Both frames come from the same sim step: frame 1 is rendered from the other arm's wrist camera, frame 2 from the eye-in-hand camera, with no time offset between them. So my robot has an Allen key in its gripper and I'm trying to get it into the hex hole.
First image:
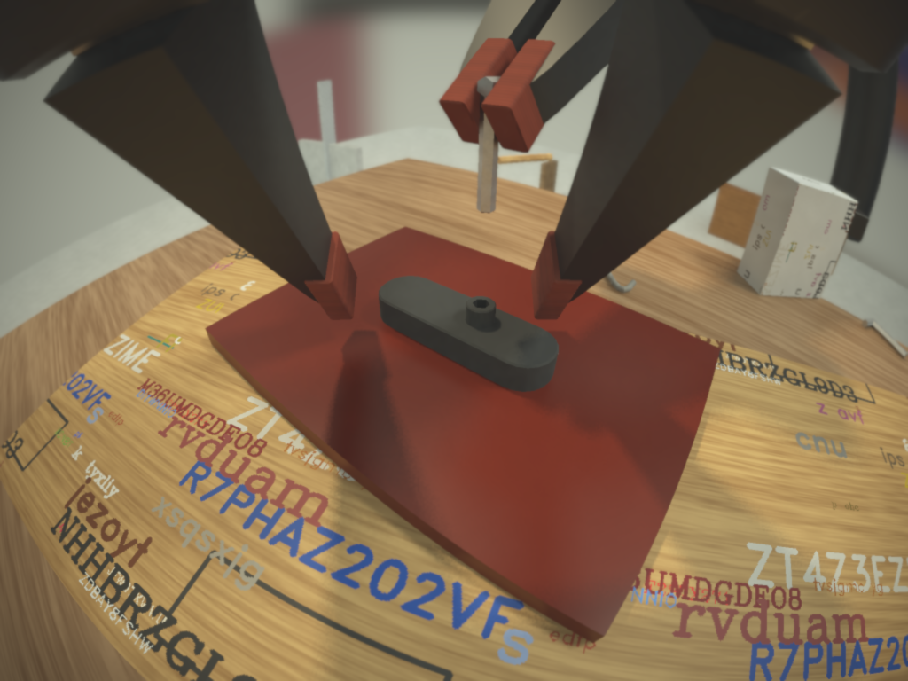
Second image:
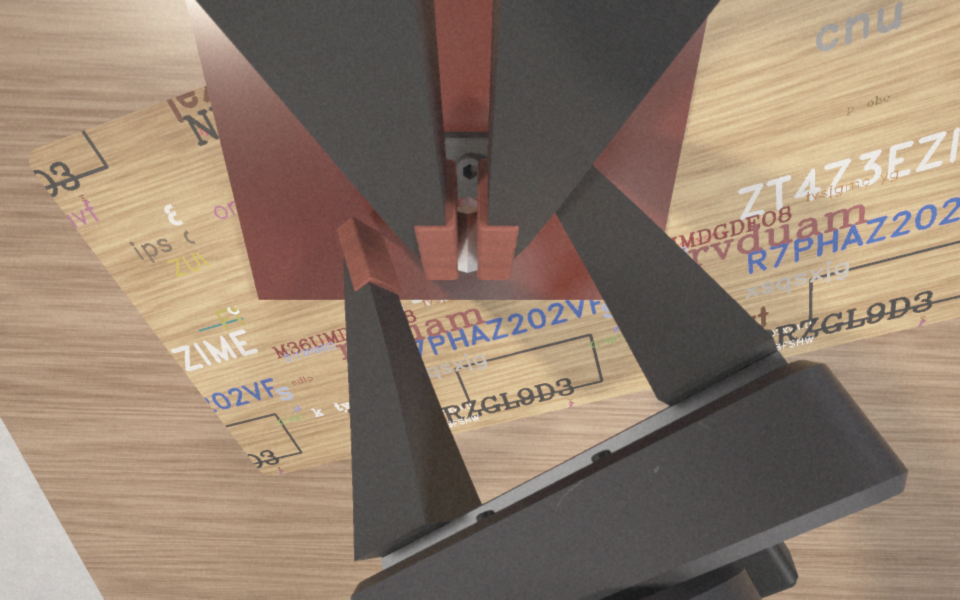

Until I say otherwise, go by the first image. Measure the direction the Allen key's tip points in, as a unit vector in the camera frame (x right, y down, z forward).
[0.00, 0.78, 0.62]

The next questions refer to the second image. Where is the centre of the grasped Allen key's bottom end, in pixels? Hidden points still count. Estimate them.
(469, 204)

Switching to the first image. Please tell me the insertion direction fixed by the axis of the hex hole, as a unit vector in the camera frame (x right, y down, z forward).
[0.00, 0.78, 0.62]

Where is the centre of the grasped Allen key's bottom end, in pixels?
(485, 210)

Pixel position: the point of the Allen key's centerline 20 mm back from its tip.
(488, 146)

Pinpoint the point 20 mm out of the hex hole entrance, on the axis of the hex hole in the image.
(483, 251)

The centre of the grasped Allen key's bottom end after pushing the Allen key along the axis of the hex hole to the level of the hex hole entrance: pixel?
(481, 303)

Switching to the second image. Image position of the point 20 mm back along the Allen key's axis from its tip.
(468, 230)

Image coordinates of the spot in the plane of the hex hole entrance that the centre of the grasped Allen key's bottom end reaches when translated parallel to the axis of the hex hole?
(469, 171)

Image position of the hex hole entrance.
(469, 171)

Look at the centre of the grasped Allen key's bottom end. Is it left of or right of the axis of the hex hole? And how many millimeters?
0 mm

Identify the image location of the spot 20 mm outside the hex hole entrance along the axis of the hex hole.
(469, 190)

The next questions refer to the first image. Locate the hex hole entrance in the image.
(481, 303)
